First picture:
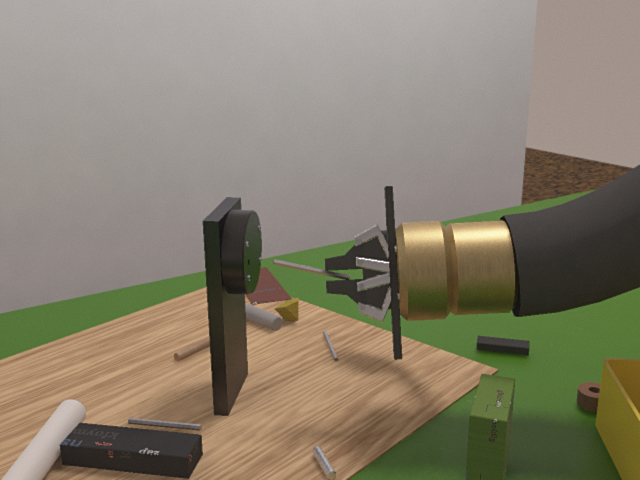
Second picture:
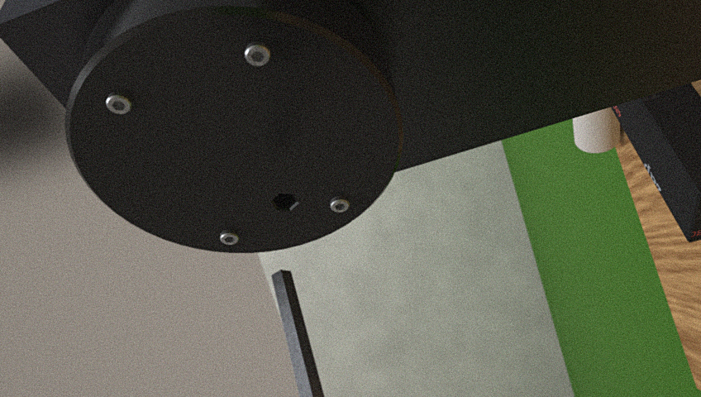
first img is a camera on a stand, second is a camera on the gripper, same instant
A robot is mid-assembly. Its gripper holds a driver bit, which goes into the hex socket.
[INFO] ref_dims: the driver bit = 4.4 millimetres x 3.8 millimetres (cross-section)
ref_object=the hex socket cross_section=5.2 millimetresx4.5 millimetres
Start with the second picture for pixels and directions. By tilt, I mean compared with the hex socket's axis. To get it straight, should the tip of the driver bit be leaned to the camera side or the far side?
Lean it 4° to the camera side.
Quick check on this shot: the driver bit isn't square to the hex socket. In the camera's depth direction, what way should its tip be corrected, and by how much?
Toward the camera, 4°
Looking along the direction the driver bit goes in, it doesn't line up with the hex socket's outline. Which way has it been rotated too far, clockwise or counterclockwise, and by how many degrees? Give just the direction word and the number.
clockwise 19
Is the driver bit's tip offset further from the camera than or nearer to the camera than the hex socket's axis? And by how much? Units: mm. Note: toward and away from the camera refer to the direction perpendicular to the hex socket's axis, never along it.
0.3 mm further
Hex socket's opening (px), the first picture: (248, 262)
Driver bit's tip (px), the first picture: (273, 261)
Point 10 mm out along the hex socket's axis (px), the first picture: (262, 262)
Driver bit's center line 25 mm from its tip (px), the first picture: (306, 268)
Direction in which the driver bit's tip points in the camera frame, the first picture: [-0.98, -0.21, 0.07]
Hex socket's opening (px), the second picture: (284, 202)
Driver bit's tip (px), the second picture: (281, 275)
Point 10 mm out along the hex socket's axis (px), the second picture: (286, 238)
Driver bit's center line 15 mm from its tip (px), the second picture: (297, 340)
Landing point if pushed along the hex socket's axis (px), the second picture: (279, 203)
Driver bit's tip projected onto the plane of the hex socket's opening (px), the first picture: (248, 260)
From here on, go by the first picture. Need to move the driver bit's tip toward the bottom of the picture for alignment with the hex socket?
Yes
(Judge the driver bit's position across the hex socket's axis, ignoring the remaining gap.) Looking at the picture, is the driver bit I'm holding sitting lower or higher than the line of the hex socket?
higher
